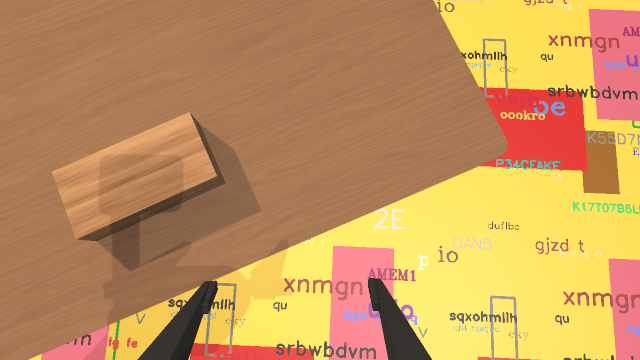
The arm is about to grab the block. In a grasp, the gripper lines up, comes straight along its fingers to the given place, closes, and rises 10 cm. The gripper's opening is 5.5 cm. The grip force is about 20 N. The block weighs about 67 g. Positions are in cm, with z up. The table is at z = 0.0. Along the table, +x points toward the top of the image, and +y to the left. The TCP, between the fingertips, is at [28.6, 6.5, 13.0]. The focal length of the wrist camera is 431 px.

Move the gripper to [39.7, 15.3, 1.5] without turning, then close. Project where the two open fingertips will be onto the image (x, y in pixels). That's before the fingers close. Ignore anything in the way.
[135, 107] and [216, 106]

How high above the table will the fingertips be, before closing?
1.5 cm

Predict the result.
A finger catches its edge, and pushes it aside.
